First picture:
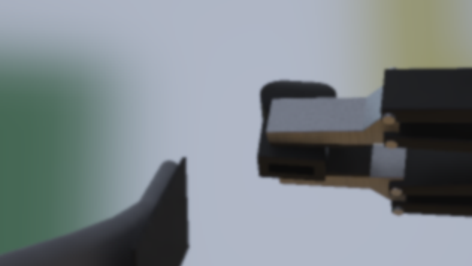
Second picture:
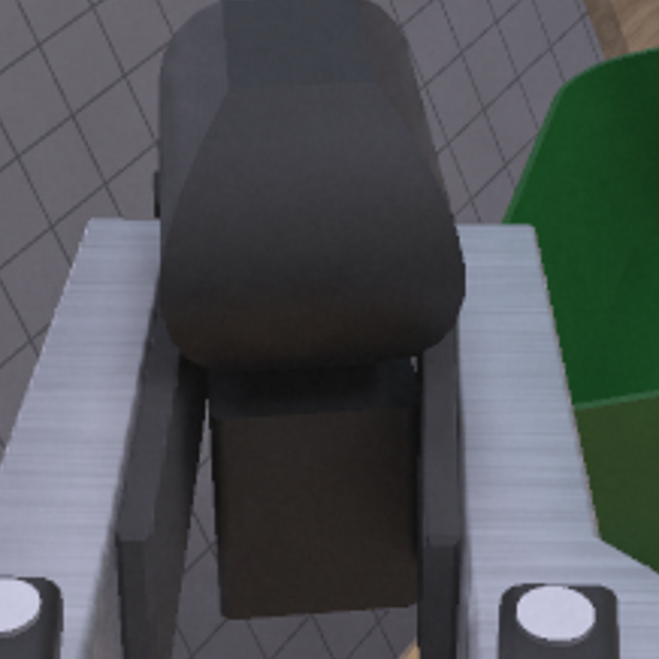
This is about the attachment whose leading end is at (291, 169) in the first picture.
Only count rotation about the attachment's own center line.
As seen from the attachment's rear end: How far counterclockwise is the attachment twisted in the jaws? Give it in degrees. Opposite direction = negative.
6
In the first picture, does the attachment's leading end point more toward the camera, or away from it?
Toward
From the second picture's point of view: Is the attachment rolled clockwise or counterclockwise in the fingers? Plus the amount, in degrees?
Counterclockwise, 6°
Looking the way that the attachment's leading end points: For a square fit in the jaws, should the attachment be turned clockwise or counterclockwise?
Clockwise
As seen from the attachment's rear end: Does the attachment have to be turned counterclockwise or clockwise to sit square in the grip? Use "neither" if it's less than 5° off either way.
Clockwise
